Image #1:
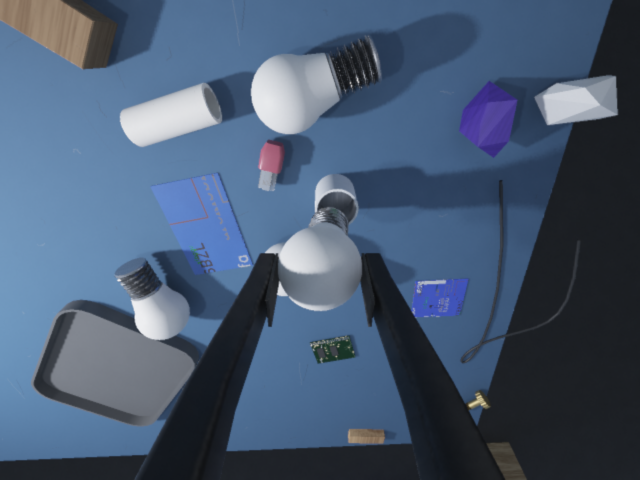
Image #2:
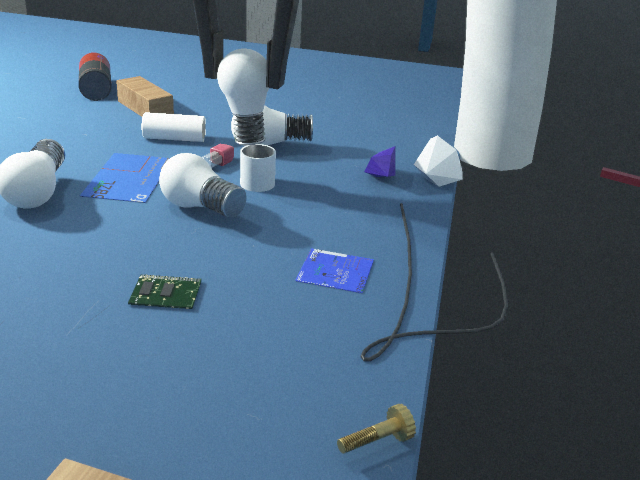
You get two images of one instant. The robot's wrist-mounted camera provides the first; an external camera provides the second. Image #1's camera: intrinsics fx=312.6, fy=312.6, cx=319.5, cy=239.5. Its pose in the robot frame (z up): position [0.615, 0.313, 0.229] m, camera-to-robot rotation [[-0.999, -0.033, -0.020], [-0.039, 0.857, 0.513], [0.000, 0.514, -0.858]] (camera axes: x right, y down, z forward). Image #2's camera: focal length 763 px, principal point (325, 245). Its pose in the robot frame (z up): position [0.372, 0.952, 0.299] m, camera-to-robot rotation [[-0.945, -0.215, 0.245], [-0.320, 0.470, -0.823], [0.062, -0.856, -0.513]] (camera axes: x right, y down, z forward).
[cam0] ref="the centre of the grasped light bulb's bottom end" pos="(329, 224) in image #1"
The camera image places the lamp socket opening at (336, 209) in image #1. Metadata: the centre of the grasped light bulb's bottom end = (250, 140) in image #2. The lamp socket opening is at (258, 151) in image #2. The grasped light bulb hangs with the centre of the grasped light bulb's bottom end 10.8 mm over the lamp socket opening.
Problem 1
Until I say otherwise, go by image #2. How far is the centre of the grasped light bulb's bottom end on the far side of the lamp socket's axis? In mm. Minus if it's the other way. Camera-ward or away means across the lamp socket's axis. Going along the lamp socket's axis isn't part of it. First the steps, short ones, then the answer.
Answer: Image #2: leading end at (250, 140), lamp socket at (258, 151)
Image #1: leading end at (329, 224), lamp socket at (336, 209)
Let g be the gap along the axis, d the offset away from image #2's camera, and s the offset to the right in image #2
s ≈ -6.7 mm
In image #2 it looks 8.5 mm out along the axis: 0.91 g + 0.41 d = 8.5
In image #1 it looks 9.1 mm out along the axis: 0.43 g - 0.88 d - 0.21 s = 9.1
Solving: g = 10.9 mm, d = -3.4 mm
=> -3.4
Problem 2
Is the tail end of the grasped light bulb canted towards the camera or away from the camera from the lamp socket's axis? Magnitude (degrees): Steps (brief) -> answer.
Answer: If it were straight, the grasped light bulb would be seen about 67° from end-on
It's seen about 72° from end-on
Its tail end leans 72 - 67 = 5° away from the camera, so its leading end points towards the camera
=> 5° away
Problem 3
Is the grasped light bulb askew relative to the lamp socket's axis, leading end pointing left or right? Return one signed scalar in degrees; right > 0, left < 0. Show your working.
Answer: Leading end at (250, 140)
50 mm back along its center line: (245, 81)
If it were straight, that would be at (250, 82)
The difference has a component of 5.9 px left
At about 1.26 px/mm, that's 5.9 / 1.26 = 4.7 mm
Its tail end leans asin(4.7 / 50) = 5° that way, so its leading end points right
=> 5
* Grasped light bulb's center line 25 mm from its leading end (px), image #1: (325, 241)
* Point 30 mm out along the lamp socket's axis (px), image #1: (338, 230)
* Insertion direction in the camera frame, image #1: [0.00, -0.51, 0.86]
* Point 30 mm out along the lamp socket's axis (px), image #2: (258, 117)
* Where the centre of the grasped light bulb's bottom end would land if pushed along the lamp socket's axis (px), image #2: (250, 152)
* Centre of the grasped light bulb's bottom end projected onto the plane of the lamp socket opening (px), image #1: (329, 216)
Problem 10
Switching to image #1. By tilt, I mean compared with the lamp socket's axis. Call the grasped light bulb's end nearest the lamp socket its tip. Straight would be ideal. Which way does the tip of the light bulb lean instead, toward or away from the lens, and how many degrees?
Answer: Away from the lens, 4°
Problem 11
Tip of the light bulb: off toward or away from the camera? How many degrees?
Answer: Away, 4°
